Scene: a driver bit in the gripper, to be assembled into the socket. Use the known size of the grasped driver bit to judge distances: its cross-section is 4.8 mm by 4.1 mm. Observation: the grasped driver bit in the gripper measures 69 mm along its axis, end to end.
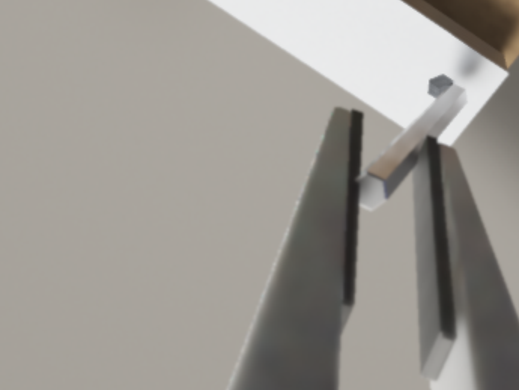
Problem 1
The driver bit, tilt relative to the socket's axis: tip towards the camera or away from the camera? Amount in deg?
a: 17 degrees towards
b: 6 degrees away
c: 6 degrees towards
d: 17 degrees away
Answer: d
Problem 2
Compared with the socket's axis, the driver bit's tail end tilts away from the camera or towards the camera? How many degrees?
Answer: Towards, 17 degrees
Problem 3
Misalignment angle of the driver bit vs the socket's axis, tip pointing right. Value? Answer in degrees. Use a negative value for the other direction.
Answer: 10
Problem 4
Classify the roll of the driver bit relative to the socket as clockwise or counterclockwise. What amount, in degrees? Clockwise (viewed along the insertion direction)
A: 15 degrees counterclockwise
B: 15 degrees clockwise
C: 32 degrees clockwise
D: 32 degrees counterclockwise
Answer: A
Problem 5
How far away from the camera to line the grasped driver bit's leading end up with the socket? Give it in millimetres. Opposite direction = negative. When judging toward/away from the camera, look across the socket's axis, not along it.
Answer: -0.5
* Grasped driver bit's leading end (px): (455,96)
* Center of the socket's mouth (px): (441,87)
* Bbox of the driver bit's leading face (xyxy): [443, 83, 467, 109]
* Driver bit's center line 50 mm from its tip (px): (400,156)
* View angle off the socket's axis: 25 degrees
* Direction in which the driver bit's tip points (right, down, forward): [0.20, -0.01, 0.98]
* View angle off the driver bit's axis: 13 degrees
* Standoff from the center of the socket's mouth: 3.2 mm
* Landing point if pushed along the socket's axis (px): (454,88)
